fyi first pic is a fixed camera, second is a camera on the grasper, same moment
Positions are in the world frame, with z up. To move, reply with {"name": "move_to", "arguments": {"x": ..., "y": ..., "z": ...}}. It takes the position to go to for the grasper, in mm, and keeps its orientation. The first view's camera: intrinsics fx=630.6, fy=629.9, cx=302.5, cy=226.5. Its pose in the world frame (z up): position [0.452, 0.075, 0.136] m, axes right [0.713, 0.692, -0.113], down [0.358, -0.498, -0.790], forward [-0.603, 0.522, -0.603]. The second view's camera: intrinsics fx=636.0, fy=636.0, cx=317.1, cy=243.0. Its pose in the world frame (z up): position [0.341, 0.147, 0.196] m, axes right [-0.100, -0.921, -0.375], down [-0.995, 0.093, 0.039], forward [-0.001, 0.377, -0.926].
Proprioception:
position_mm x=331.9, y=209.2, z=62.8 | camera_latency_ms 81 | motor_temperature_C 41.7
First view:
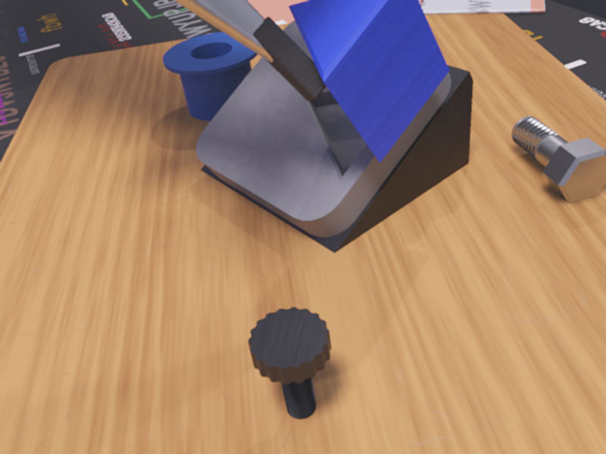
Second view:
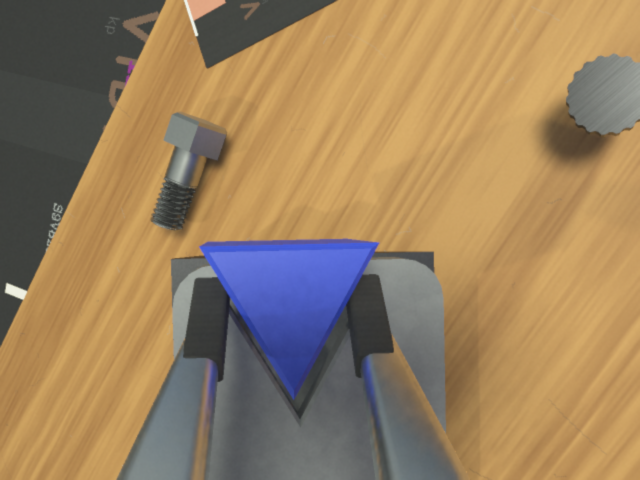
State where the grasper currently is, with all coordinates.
x=331.9, y=209.2, z=62.8
